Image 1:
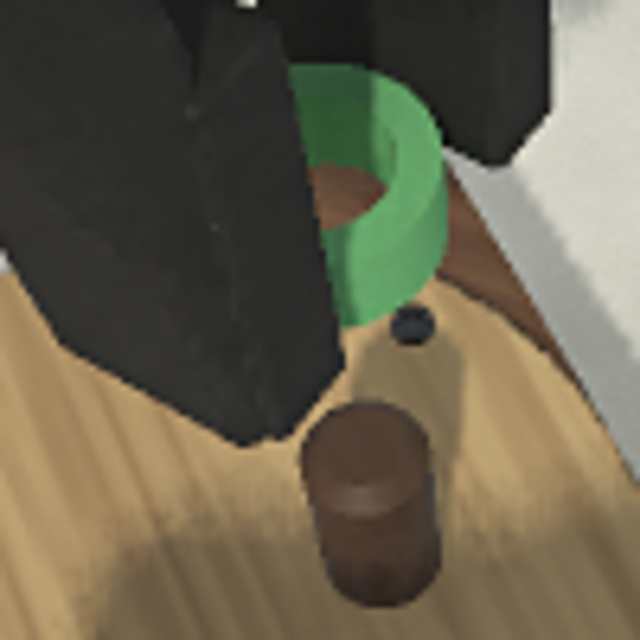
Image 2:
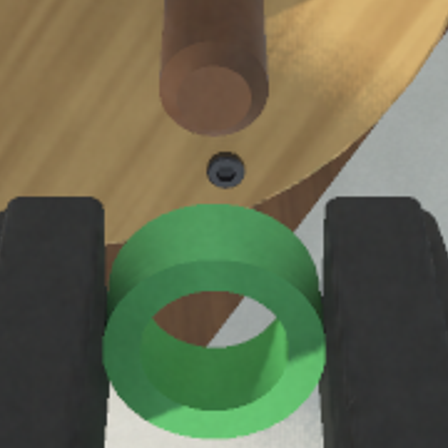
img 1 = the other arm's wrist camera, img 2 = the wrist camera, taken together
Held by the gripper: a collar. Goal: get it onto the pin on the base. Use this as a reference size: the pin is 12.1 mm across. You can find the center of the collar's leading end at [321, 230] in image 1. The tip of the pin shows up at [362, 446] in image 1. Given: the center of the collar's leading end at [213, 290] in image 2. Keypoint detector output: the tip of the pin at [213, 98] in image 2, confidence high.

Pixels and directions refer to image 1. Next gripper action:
It's lined up and straight, so push it straight on.
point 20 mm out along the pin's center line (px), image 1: [339, 325]
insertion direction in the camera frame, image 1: [0.14, 0.32, 0.93]
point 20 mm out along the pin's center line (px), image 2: [213, 205]
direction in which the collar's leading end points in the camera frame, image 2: [0.00, -0.39, 0.92]
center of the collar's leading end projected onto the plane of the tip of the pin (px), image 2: [213, 98]
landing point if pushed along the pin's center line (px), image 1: [362, 446]
